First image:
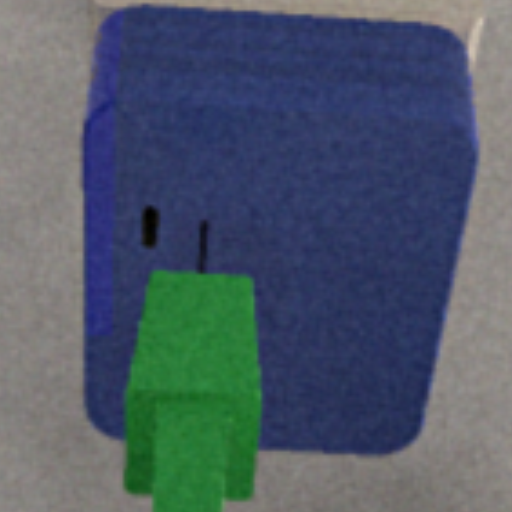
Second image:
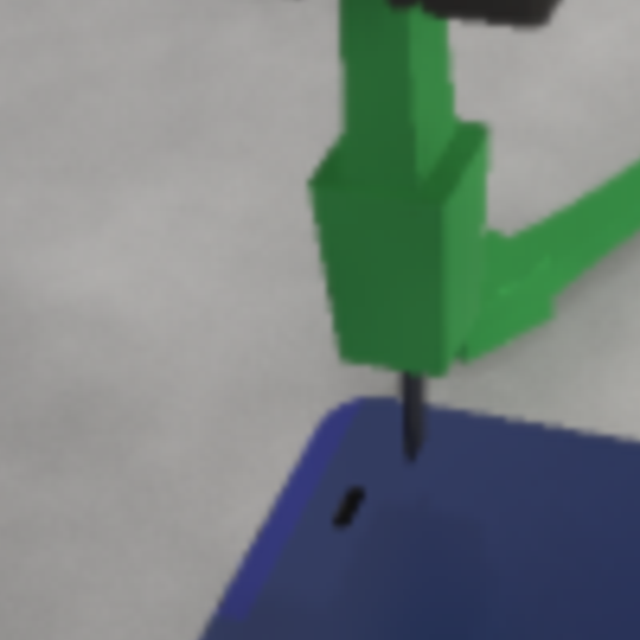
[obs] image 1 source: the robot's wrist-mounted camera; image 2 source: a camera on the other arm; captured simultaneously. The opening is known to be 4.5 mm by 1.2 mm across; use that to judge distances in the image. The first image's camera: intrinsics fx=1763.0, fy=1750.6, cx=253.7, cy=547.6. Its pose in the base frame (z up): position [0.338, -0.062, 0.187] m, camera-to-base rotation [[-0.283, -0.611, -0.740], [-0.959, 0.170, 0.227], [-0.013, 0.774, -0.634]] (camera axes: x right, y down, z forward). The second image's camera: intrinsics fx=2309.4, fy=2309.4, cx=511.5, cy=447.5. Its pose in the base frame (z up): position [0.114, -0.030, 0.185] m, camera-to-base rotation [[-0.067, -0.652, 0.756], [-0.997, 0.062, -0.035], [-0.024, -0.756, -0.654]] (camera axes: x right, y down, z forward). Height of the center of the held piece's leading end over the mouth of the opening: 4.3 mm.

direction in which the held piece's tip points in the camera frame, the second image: [0.02, 0.79, 0.61]
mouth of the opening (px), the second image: (348, 507)
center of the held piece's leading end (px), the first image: (203, 237)
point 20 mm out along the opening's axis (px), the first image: (137, 391)
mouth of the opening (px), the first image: (150, 227)
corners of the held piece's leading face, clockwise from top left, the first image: (201, 218), (208, 219), (206, 255), (199, 254)
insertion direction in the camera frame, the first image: [0.01, -0.77, 0.63]
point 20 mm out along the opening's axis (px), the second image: (328, 296)
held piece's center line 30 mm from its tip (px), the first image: (188, 490)
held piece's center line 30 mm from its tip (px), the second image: (397, 95)
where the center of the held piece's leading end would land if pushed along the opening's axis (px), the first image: (205, 204)
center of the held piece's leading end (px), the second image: (416, 449)
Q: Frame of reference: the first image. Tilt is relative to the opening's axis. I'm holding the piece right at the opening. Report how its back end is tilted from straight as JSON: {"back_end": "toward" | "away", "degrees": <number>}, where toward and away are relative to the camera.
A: {"back_end": "toward", "degrees": 3}
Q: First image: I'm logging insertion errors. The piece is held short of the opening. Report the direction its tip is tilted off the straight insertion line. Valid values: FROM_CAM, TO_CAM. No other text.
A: FROM_CAM
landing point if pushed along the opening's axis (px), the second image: (419, 492)
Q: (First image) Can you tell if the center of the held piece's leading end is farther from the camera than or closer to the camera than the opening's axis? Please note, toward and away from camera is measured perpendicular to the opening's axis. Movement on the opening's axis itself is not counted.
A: closer
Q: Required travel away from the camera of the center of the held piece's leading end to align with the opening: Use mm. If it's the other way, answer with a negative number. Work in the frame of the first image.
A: 3.0
